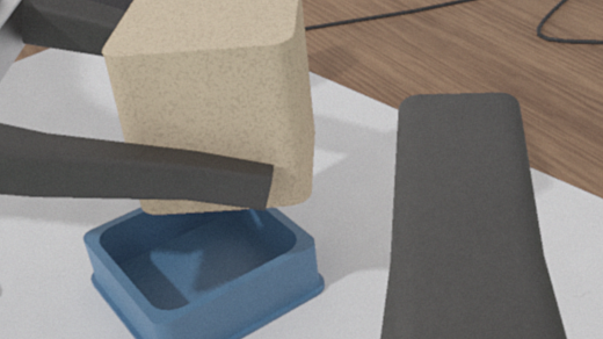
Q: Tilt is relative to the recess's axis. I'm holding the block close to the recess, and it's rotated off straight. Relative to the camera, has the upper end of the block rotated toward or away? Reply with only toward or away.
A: away
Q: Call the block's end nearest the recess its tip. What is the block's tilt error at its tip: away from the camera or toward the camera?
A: The tip is off by 4° toward the camera.
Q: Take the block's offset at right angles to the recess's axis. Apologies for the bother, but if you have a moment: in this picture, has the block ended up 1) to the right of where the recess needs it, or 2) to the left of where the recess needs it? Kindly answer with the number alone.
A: 1
